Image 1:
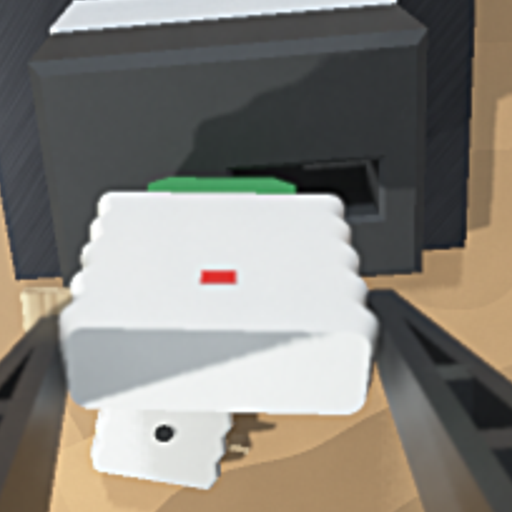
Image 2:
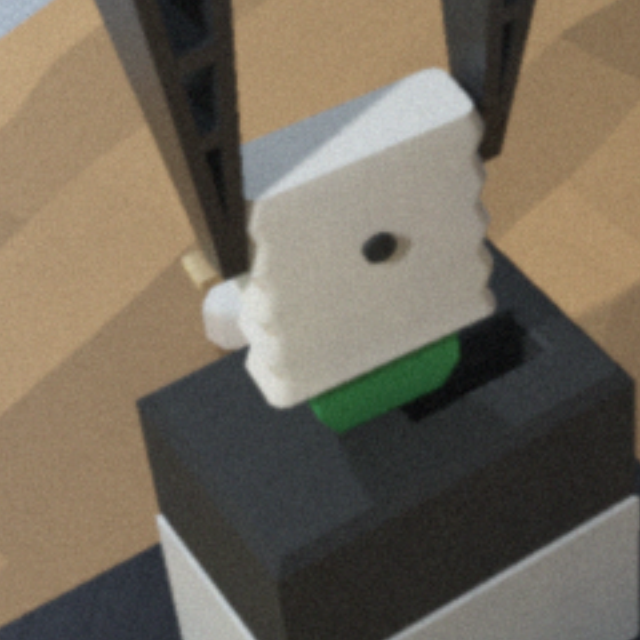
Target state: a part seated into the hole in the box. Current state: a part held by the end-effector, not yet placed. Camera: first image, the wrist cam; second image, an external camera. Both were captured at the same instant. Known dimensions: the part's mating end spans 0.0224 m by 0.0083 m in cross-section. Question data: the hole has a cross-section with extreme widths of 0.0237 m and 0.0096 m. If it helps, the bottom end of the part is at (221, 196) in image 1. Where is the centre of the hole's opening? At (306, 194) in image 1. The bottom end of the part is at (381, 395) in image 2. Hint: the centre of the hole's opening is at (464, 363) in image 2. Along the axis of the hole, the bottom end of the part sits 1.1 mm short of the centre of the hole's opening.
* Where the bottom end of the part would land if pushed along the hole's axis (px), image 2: (381, 400)

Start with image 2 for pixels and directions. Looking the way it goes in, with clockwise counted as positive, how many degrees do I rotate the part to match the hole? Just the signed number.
-4.9
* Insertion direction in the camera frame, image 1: [0.02, -0.41, 0.91]

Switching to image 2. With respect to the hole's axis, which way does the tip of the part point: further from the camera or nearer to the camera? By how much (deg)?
Further, 2.1°

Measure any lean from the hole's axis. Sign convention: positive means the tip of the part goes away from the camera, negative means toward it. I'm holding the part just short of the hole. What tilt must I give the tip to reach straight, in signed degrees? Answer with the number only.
-2.1

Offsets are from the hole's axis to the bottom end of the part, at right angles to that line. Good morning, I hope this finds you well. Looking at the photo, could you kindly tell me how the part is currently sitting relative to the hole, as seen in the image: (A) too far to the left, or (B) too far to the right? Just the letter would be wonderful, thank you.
A

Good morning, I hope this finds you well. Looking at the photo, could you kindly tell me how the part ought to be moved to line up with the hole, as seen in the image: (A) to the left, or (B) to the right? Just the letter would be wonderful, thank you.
B

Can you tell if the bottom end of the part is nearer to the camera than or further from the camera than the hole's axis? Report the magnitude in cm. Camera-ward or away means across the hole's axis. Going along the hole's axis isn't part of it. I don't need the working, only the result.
Nearer, 0.58 cm

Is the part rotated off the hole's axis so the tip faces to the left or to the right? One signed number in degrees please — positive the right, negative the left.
+0.9

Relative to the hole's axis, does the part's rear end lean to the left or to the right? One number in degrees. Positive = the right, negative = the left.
-0.9

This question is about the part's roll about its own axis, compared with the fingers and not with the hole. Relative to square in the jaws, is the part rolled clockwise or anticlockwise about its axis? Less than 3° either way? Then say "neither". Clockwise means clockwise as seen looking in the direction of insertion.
Clockwise
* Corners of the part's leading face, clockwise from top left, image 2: (320, 405), (421, 358), (441, 385), (339, 433)
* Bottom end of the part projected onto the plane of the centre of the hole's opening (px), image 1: (221, 193)
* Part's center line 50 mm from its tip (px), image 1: (216, 360)
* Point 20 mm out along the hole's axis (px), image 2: (458, 267)
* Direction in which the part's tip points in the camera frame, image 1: [0.04, -0.43, 0.90]

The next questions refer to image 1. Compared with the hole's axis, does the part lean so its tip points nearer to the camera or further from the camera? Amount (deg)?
Nearer, 1.2°
